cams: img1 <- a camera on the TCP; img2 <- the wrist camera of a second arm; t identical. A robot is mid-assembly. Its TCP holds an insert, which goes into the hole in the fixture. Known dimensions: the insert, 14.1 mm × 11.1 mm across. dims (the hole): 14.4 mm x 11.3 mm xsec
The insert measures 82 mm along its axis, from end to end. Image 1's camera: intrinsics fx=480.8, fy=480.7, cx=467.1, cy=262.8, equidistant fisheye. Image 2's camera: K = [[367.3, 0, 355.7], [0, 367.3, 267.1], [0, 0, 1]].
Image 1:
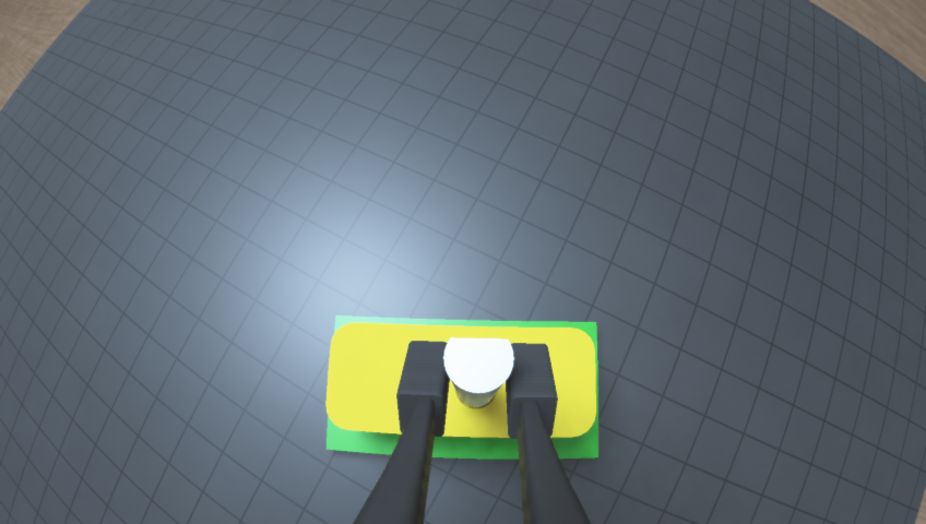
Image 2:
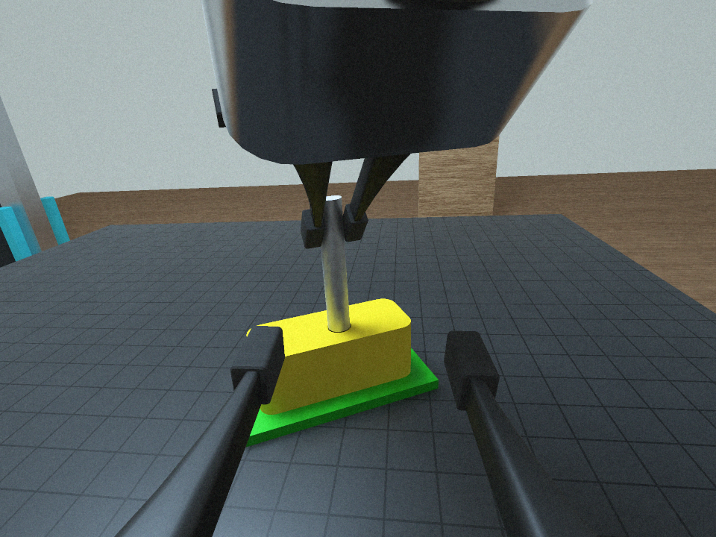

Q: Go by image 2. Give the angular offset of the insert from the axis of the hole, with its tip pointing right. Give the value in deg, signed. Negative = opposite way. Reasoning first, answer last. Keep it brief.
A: Tip at (339, 325)
50 mm back along its center line: (333, 252)
If it were straight, that would be at (332, 252)
The difference has a component of 0.5 px right
At about 1.71 px/mm, that's 0.5 / 1.71 = 0.3 mm
Its tail end leans asin(0.3 / 50) = 0° that way
So: 0
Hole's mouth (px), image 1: (475, 388)
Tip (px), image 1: (475, 388)
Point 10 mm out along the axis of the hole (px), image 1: (475, 386)
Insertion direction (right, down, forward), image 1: [0.02, 0.33, 0.94]
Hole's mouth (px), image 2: (339, 326)
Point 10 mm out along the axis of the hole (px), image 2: (337, 312)
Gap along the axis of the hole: 0.2 mm
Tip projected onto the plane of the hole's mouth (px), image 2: (339, 326)
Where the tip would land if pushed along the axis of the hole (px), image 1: (475, 388)
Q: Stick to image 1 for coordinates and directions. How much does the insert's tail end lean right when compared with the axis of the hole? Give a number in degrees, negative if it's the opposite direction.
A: 0
